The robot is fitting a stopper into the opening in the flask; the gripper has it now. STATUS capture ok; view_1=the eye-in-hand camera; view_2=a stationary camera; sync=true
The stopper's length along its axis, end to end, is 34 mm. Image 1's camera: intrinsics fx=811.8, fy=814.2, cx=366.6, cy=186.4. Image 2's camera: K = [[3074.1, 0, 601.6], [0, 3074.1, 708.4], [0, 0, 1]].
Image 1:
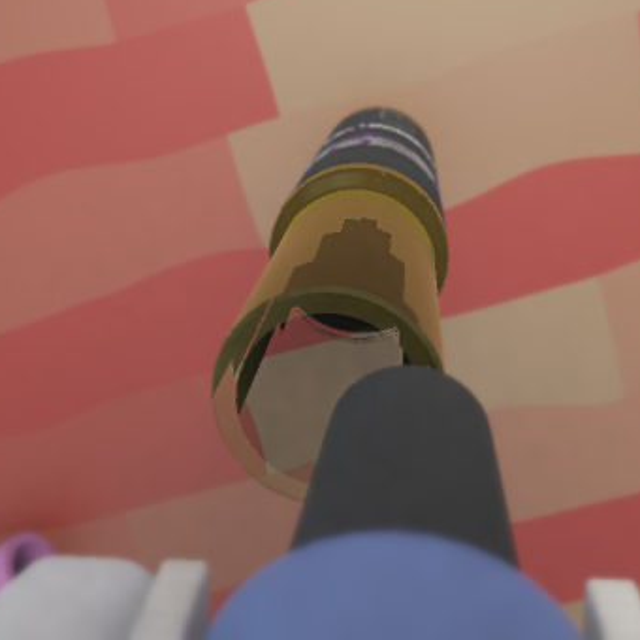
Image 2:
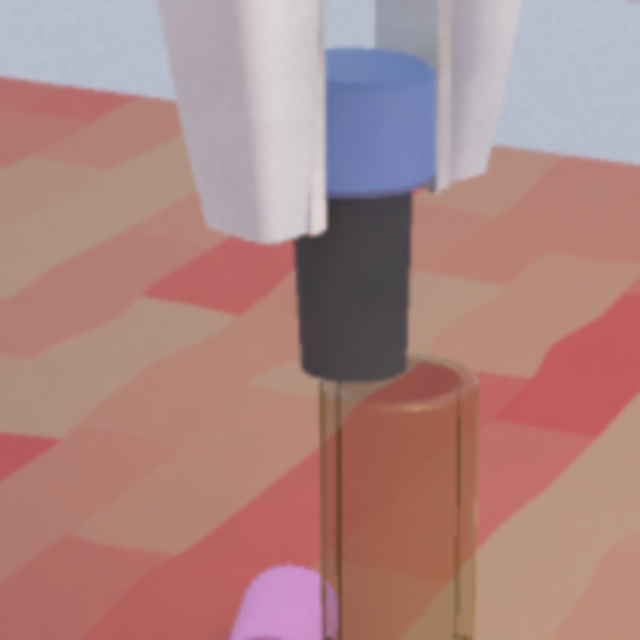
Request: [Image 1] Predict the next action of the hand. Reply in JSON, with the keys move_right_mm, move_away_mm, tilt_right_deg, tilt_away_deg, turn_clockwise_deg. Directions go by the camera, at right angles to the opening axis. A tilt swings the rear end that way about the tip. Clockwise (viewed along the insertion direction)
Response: {"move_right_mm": -6.2, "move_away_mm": -0.8, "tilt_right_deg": 1, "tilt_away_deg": -2, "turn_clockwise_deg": 0}
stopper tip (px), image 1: (409, 440)
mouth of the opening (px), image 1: (328, 401)
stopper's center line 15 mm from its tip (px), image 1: (401, 592)
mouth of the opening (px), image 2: (398, 379)
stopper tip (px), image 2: (353, 366)
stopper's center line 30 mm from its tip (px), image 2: (350, 99)
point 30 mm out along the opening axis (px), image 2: (399, 120)
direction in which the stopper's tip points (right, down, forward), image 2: [-0.02, 0.91, 0.41]
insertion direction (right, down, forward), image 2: [-0.03, 0.89, 0.45]
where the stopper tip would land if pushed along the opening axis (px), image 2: (354, 390)
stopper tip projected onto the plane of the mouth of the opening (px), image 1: (409, 421)

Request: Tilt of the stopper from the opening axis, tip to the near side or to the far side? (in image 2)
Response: near side

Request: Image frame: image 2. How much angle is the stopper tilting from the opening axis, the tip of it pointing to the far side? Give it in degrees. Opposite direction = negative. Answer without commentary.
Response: -3
